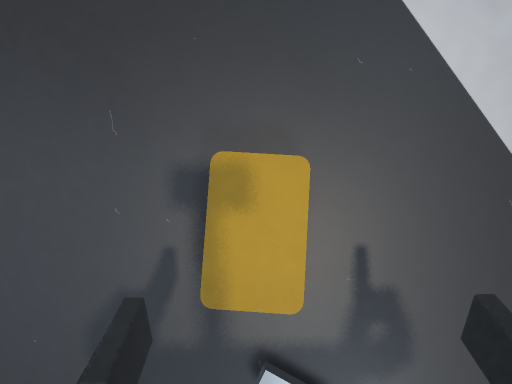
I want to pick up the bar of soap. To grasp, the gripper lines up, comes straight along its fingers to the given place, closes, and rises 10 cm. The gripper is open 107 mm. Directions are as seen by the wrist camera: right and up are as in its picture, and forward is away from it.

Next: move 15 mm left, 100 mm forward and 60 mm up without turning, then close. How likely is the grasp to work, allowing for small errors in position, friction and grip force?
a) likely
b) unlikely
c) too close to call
a
